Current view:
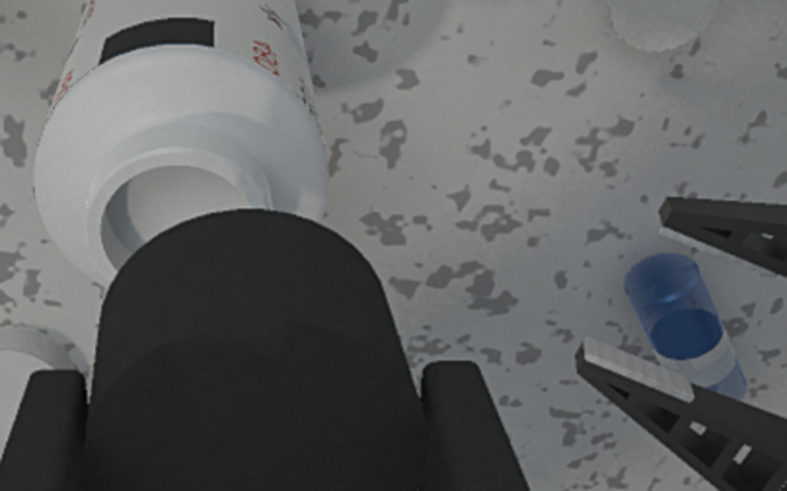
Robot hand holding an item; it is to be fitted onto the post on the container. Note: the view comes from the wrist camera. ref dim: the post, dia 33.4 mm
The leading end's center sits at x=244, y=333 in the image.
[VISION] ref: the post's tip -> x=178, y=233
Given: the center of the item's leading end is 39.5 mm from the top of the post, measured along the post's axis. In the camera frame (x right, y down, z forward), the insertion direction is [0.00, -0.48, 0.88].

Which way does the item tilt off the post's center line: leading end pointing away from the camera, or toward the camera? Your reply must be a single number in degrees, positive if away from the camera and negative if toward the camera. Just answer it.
1
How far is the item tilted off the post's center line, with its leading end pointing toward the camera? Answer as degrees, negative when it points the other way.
-1
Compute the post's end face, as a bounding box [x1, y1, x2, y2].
[87, 152, 270, 307]
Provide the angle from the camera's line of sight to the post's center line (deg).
33 deg
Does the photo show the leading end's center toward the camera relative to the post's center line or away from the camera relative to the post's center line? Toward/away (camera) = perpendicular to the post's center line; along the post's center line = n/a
Toward
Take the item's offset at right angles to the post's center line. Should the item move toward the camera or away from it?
away
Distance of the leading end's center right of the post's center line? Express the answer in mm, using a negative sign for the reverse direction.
10.2
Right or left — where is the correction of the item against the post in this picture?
Left
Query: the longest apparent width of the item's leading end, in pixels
290 px
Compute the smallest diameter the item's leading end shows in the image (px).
234 px
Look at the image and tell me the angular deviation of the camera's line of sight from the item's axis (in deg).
37 deg
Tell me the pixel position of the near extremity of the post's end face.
x=178, y=152
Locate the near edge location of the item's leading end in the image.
x=249, y=207
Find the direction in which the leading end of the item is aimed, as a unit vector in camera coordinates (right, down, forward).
[-0.04, -0.46, 0.89]
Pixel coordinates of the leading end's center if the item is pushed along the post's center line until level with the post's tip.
x=238, y=186
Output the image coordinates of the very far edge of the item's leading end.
x=240, y=443
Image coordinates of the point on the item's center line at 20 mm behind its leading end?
x=255, y=439
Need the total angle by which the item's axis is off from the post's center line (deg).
2 deg
